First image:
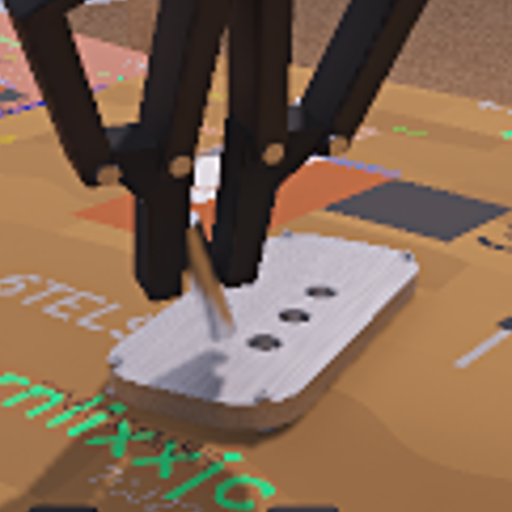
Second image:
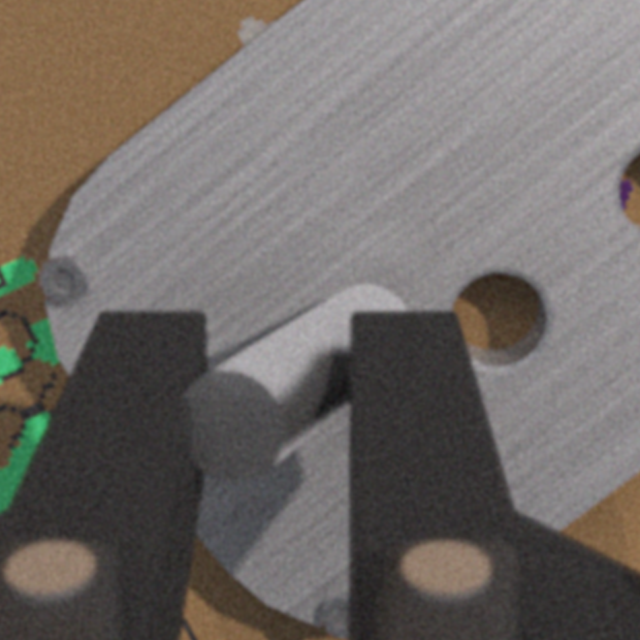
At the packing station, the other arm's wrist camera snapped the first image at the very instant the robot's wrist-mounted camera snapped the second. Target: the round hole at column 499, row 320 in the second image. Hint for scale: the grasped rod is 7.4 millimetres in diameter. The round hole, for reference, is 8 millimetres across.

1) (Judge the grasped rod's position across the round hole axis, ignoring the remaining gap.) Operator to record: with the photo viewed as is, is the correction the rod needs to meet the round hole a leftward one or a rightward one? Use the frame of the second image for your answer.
Rightward
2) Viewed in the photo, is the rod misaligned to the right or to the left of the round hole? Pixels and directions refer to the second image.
Left
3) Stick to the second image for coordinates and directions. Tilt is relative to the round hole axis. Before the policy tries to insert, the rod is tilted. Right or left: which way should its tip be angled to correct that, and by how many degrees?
Left, 18 degrees
